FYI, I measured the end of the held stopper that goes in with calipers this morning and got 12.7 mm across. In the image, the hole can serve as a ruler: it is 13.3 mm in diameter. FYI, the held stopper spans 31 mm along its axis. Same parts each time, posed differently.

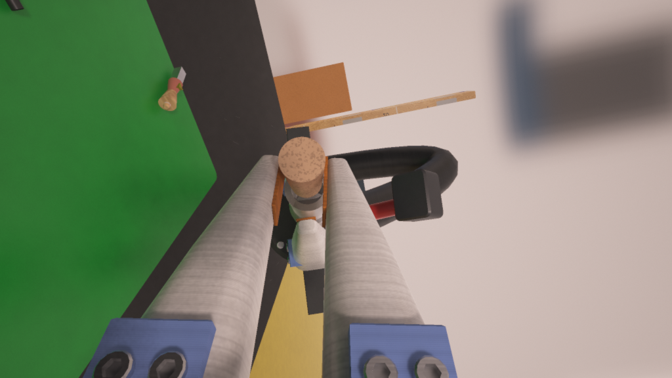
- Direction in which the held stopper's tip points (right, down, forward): [-0.05, 0.19, 0.98]
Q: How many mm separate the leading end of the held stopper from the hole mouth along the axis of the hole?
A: Hard to tell from nearly end-on: about 0 to 14 mm. A side view would help.

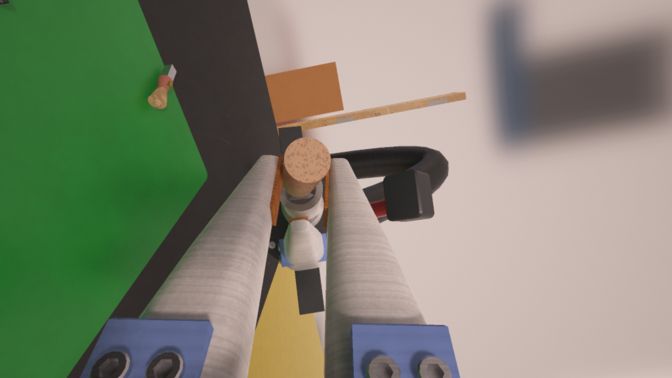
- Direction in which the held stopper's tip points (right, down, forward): [-0.19, 0.18, 0.96]
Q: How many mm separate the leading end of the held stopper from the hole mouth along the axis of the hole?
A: Hard to tell from nearly end-on: about 0 to 14 mm. A side view would help.

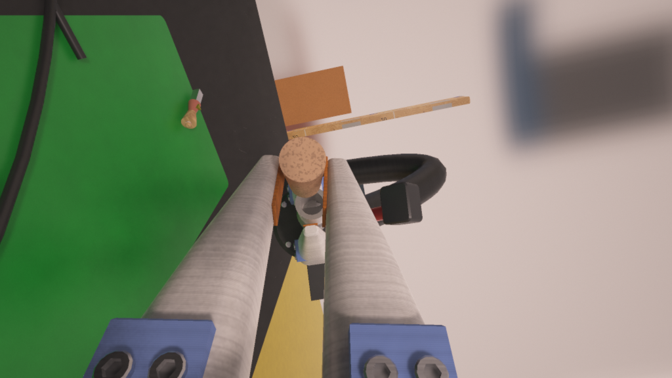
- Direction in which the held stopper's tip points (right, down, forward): [-0.07, 0.19, 0.98]
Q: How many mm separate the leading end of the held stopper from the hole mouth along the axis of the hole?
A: Hard to tell from nearly end-on: about 48 to 68 mm. A side view would help.

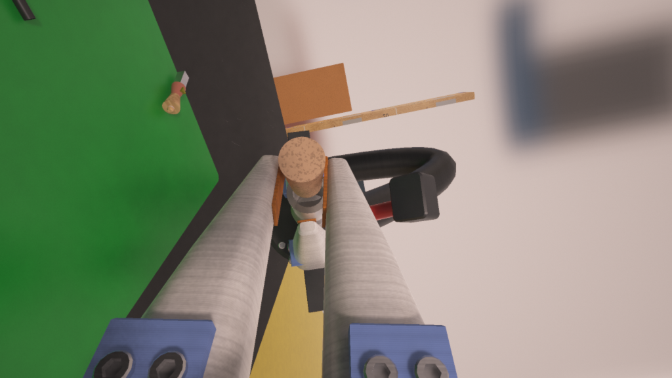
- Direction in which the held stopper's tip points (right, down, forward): [-0.05, 0.19, 0.98]
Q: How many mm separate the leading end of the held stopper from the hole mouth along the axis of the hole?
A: Hard to tell from nearly end-on: about 7 to 22 mm. A side view would help.

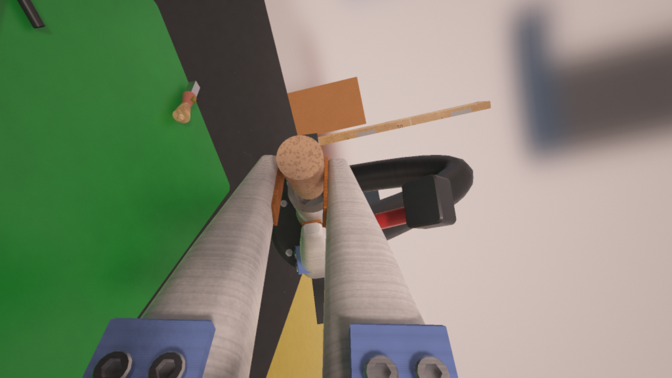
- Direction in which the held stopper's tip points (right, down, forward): [0.01, 0.24, 0.97]
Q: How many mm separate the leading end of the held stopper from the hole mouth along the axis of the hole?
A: Hard to tell from nearly end-on: about 0 to 12 mm. A side view would help.

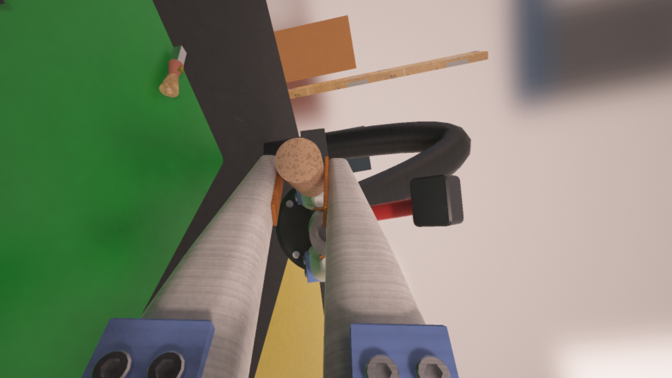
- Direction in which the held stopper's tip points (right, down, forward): [0.05, 0.18, 0.98]
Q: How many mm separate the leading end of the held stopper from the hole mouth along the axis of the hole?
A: Hard to tell from nearly end-on: about 0 to 4 mm. A side view would help.

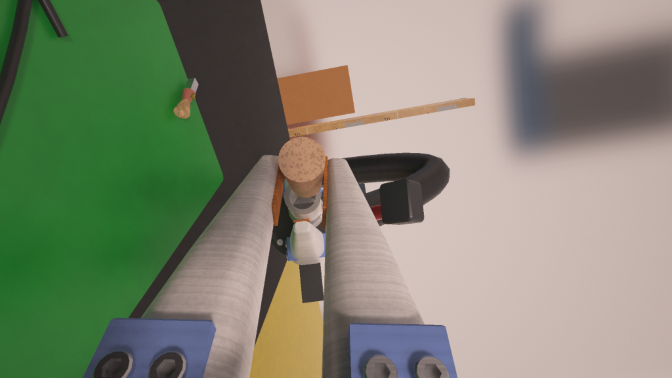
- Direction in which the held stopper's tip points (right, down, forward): [-0.05, 0.19, 0.98]
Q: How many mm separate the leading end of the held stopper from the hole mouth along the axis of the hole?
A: Hard to tell from nearly end-on: about 31 to 49 mm. A side view would help.

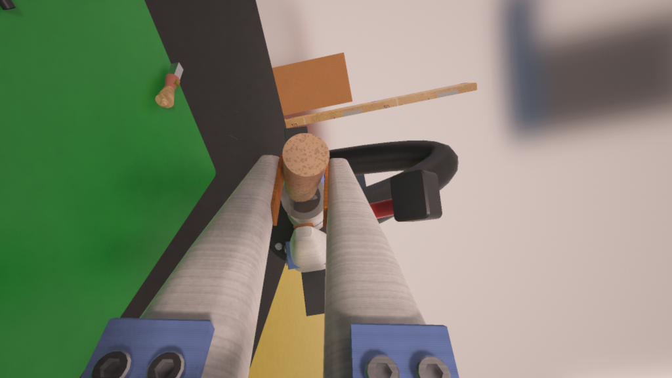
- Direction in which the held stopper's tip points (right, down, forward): [-0.15, 0.29, 0.94]
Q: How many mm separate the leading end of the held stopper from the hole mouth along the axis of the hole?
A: Hard to tell from nearly end-on: about 0 to 14 mm. A side view would help.
